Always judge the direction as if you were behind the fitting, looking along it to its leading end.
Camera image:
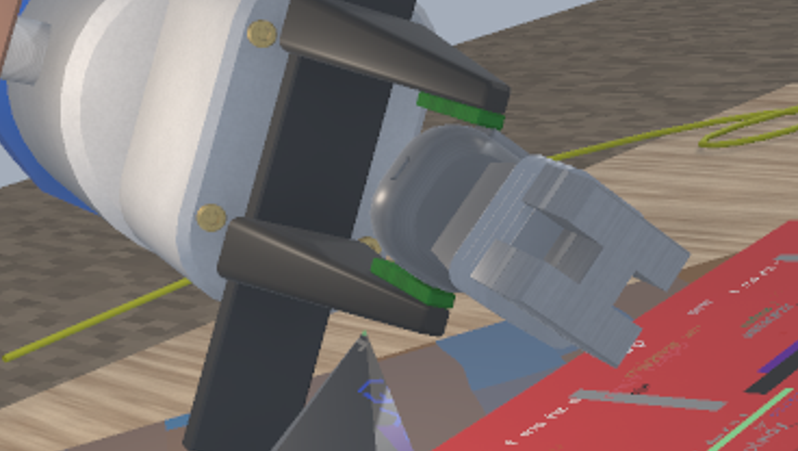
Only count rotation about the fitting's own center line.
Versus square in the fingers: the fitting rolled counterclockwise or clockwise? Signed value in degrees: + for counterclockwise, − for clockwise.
+20
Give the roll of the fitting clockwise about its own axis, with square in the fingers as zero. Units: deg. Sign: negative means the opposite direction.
-20
